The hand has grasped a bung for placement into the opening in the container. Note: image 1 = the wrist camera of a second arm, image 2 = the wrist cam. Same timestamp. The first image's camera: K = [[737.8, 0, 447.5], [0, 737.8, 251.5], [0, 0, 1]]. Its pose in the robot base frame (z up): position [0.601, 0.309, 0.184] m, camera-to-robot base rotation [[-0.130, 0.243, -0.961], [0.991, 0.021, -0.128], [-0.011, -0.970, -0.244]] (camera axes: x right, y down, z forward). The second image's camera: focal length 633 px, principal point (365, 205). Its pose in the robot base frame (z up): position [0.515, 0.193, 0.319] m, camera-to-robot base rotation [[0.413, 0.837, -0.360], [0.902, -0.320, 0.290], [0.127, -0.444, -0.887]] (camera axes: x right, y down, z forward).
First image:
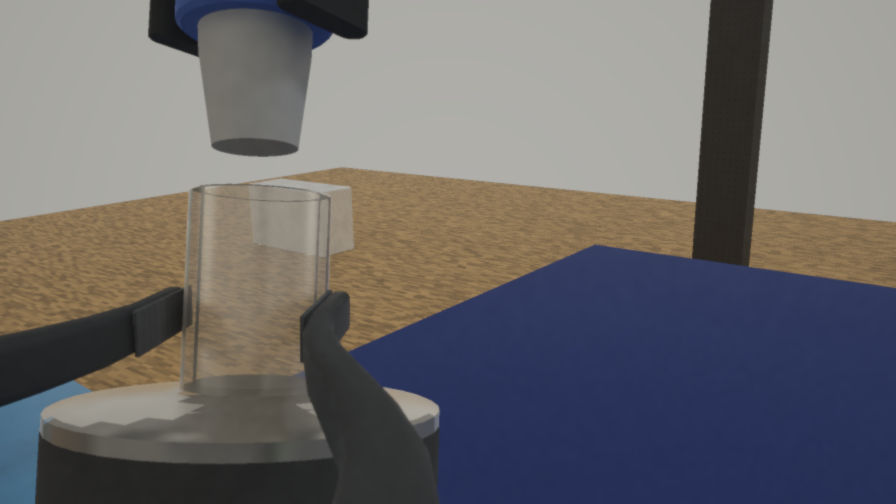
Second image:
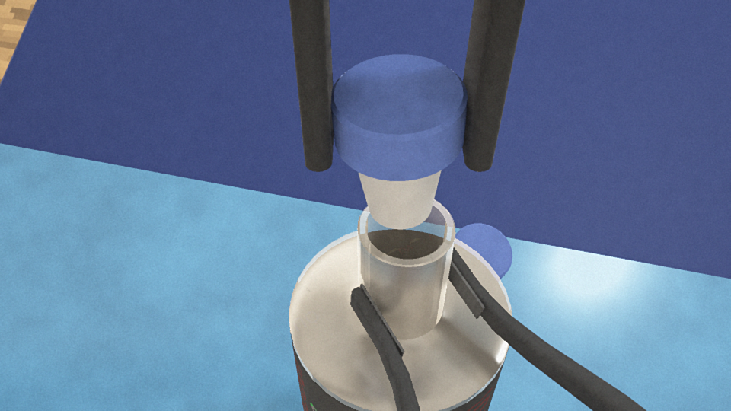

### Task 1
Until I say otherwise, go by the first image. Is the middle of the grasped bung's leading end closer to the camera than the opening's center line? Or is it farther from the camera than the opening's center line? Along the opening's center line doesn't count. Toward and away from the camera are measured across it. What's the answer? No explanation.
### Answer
Farther
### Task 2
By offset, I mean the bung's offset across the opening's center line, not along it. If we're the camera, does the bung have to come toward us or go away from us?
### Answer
toward us
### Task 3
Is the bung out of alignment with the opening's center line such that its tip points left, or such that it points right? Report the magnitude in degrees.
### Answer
2.0 degrees right
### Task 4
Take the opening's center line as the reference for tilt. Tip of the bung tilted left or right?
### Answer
Right
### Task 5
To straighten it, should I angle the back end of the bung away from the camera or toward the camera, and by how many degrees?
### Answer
Toward the camera, 2.3 degrees
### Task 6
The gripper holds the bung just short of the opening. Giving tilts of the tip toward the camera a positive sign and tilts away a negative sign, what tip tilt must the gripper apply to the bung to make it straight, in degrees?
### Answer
-2.3°
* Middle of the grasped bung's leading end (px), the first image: (255, 147)
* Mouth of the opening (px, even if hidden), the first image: (262, 193)
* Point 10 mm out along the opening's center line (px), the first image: (264, 144)
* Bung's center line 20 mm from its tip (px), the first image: (256, 51)
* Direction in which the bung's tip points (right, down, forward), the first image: [0.01, 1.00, -0.08]
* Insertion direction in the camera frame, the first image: [-0.03, 1.00, -0.05]
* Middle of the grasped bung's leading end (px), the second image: (400, 205)
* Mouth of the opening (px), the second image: (406, 226)
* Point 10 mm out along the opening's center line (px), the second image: (408, 202)
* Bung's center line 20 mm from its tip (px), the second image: (399, 151)
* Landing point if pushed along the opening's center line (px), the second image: (398, 227)
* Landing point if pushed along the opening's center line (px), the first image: (253, 193)
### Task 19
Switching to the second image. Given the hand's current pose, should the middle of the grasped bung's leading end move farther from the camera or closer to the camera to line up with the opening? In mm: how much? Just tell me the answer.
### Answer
0.5 mm farther
